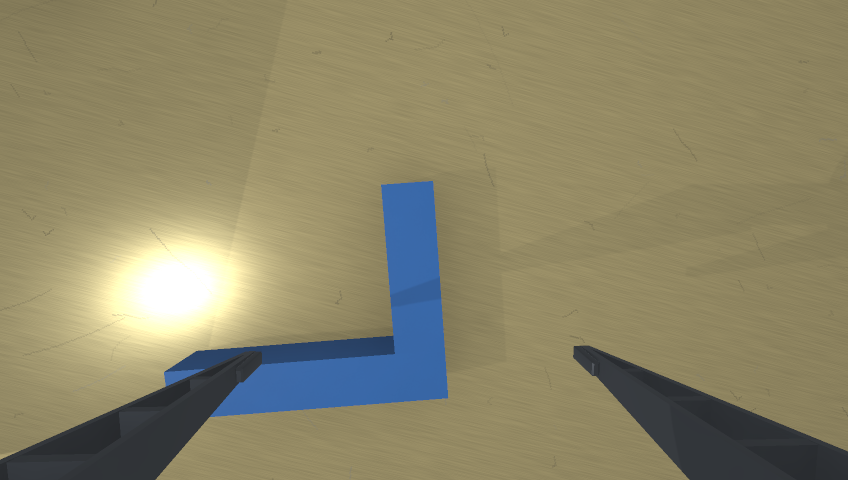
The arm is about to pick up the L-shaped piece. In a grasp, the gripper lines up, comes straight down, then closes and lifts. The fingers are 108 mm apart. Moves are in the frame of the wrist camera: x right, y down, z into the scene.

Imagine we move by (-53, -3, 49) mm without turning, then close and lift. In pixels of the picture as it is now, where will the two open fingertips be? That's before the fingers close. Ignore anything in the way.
(194, 318) and (421, 314)

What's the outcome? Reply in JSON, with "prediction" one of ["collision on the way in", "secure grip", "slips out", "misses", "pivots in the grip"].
{"prediction": "collision on the way in"}
